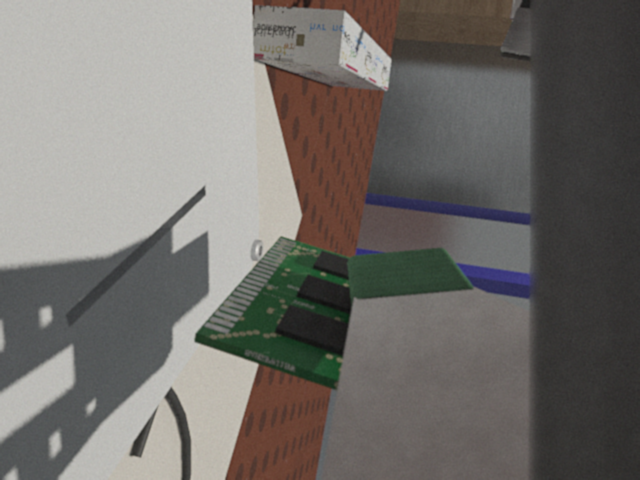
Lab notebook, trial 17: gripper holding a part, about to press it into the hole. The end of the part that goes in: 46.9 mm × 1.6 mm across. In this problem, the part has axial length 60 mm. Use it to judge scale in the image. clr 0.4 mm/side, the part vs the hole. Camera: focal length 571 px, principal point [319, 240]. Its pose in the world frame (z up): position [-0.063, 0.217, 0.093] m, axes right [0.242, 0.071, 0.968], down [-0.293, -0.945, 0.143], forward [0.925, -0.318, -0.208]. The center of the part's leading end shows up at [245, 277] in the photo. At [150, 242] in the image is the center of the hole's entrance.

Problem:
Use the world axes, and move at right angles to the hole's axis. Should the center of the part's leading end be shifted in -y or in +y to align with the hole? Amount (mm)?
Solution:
+y, 4.6 mm

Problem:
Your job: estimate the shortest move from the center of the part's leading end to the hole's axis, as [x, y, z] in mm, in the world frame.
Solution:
[-2.1, 4.6, 0.0]

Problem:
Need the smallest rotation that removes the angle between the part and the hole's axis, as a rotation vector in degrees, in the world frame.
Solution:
[-10, -3, 0]

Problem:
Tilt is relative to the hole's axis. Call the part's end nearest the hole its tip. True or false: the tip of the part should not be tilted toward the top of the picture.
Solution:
True

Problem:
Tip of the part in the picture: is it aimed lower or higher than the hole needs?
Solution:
higher

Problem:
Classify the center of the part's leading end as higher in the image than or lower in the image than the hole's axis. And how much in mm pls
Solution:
lower, 3.4 mm

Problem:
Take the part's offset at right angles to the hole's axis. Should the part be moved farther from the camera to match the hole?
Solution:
No

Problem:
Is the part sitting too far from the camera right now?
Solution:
Yes

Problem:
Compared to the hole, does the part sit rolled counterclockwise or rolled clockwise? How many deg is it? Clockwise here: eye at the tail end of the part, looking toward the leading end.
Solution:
clockwise, 12°

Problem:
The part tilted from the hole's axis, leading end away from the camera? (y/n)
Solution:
no

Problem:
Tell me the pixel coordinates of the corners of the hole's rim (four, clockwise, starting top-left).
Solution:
[65, 314], [205, 184], [206, 195], [69, 327]

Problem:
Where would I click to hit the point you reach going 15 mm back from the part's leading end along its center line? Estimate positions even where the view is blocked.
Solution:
[325, 303]

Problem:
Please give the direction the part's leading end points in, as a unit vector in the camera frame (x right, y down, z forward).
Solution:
[-0.95, -0.30, 0.10]

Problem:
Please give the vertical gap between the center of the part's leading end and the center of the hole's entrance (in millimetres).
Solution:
17.7 mm

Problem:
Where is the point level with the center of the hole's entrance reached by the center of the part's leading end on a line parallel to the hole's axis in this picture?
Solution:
[156, 262]

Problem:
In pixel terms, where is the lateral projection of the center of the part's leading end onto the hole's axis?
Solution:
[242, 257]

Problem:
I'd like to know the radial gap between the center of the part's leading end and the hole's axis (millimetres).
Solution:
5.1 mm
